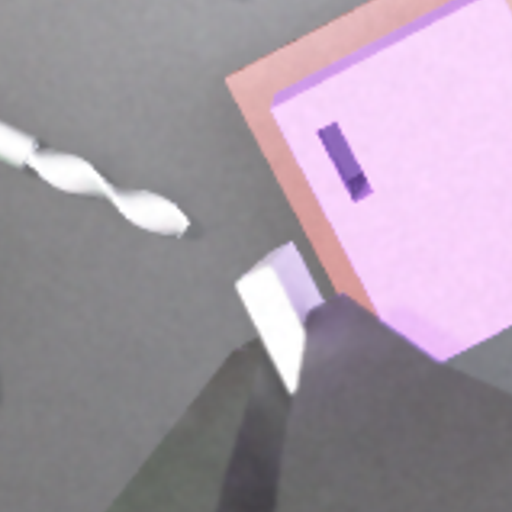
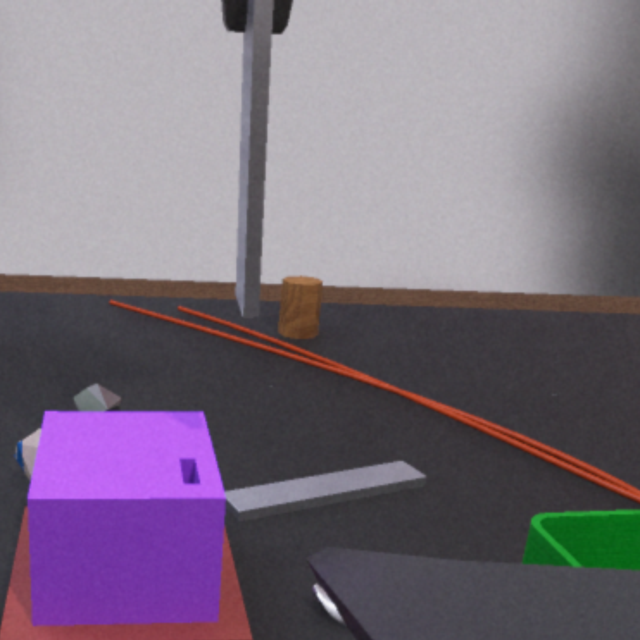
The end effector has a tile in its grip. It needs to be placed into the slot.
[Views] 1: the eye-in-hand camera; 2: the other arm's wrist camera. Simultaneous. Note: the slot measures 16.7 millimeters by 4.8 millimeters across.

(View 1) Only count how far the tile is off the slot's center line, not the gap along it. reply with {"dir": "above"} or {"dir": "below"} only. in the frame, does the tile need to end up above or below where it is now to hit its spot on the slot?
{"dir": "above"}

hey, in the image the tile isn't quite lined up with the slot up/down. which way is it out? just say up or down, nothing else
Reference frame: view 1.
down

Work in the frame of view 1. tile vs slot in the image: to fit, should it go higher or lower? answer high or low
high

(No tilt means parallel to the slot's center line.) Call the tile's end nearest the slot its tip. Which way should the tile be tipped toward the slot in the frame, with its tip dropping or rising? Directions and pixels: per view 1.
rising

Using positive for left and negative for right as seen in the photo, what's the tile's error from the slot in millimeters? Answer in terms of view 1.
+8.7 mm

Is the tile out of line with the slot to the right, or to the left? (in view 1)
left

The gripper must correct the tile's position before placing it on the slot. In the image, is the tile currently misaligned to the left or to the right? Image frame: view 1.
To the left
